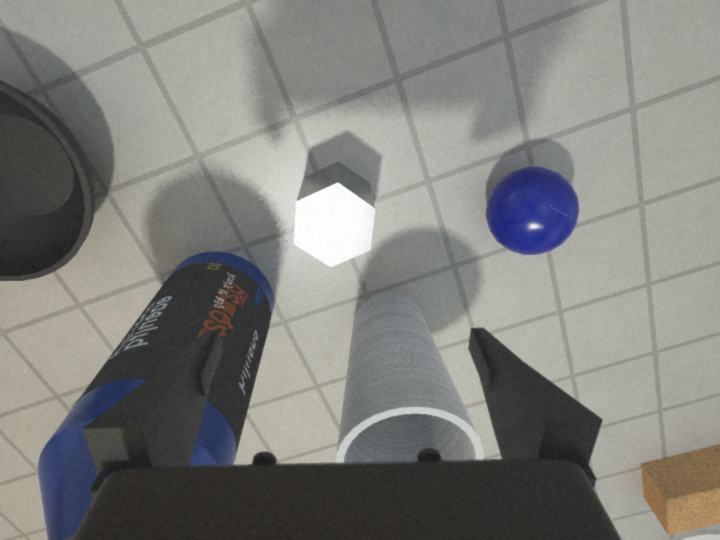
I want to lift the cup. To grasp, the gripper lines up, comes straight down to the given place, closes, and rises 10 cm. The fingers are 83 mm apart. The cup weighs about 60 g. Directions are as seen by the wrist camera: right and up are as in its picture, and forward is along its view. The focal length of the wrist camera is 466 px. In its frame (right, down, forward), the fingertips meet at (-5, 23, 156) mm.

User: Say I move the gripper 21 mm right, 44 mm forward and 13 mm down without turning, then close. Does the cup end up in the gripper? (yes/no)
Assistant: no
